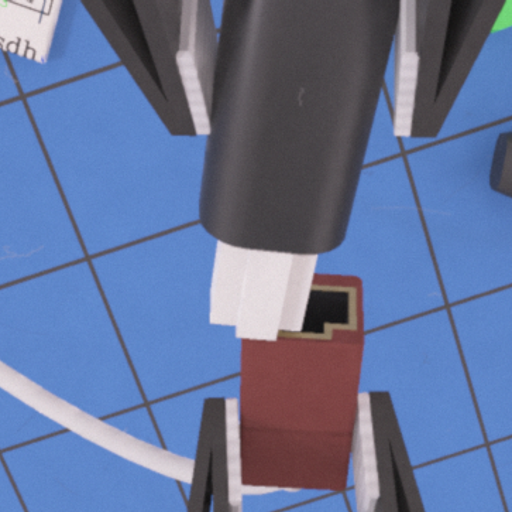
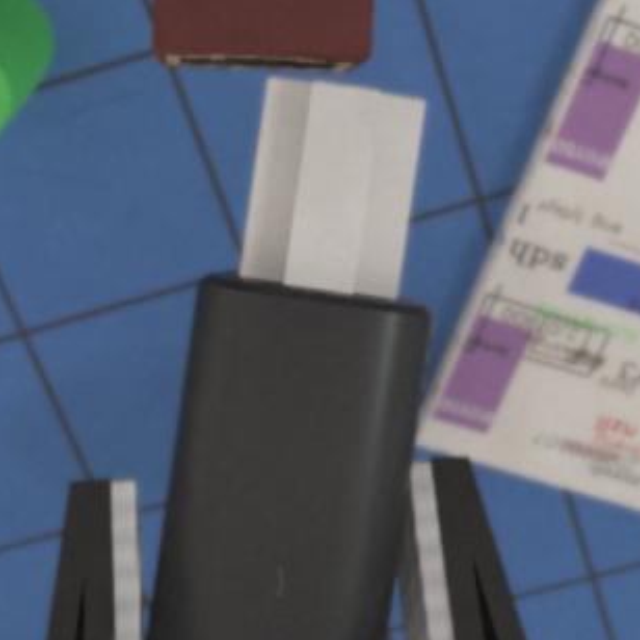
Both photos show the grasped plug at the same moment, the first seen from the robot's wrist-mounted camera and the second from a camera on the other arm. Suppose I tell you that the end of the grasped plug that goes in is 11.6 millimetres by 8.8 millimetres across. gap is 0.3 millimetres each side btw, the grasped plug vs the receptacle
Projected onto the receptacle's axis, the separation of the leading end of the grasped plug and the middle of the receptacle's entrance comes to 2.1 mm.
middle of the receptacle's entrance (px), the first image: (304, 305)
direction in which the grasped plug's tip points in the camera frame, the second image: [0.14, -0.99, -0.01]
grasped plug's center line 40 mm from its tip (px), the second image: (269, 617)
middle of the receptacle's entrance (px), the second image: (258, 63)
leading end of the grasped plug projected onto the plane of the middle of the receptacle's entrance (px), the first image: (254, 324)

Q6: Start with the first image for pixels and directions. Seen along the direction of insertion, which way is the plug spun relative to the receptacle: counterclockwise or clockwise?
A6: It's spun counterclockwise.

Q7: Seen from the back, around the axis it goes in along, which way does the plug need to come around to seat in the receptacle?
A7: Clockwise

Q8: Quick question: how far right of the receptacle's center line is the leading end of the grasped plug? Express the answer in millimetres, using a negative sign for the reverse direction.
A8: -7

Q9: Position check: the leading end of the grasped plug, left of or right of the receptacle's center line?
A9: left
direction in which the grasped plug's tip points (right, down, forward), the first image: [-0.18, 0.73, 0.66]

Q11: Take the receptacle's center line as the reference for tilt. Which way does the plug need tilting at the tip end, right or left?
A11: Right

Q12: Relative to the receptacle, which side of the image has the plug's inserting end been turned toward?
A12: Left
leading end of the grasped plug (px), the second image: (346, 90)
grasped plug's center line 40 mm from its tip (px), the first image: (307, 23)

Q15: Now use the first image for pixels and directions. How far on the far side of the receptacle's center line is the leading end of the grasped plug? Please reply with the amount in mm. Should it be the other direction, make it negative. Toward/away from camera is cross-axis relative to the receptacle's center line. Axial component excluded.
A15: -4
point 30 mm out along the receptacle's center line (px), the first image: (318, 103)
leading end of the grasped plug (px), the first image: (254, 311)
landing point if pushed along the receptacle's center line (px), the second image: (347, 62)
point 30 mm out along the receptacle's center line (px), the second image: (246, 447)

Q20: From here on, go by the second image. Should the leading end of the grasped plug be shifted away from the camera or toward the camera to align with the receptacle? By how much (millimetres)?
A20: away, 4 mm

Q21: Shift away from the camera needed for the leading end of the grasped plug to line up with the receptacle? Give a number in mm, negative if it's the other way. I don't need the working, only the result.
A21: +4
